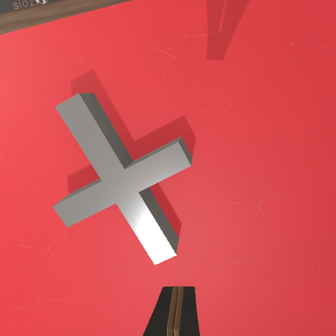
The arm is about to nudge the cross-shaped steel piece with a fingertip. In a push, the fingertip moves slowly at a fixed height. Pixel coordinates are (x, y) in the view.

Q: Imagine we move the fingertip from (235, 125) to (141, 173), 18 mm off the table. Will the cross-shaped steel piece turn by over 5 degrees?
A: No.
